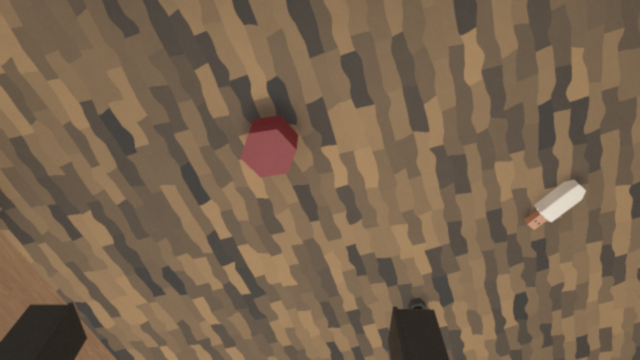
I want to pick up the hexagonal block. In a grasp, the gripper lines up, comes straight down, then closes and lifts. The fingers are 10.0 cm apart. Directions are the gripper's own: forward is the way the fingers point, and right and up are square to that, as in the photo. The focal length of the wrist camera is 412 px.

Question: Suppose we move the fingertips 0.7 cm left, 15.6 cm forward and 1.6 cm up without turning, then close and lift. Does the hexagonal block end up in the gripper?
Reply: No
